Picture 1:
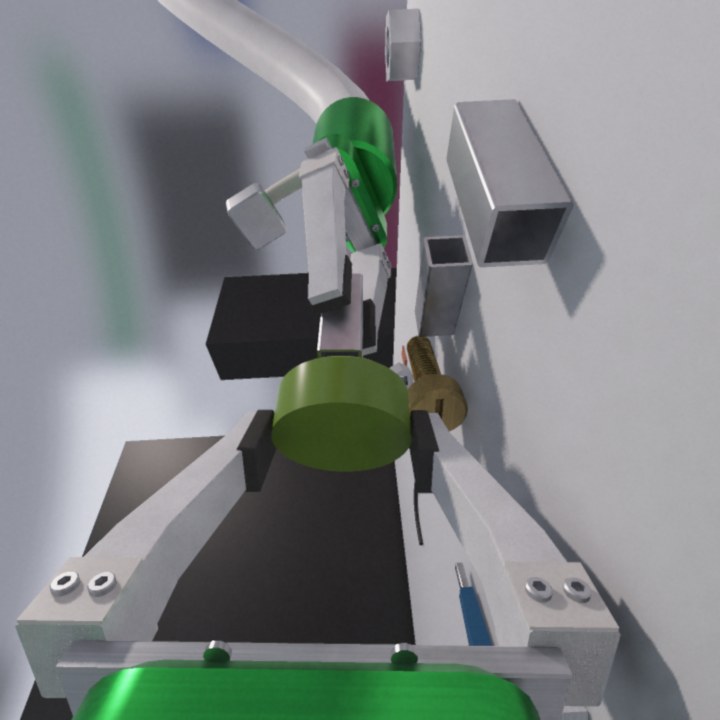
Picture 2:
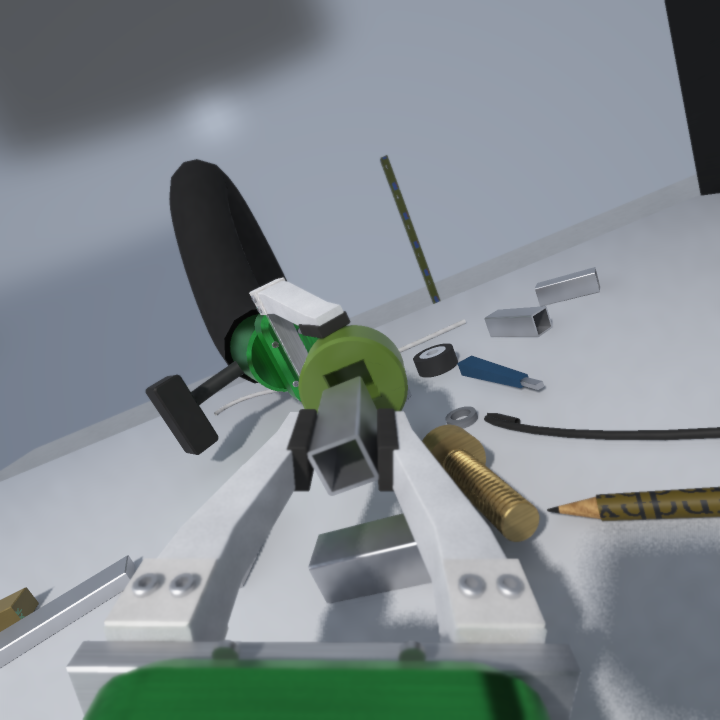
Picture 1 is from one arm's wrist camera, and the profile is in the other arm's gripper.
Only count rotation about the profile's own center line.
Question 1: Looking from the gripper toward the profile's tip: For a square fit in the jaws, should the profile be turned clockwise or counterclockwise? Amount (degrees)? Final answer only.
clockwise, 23 degrees
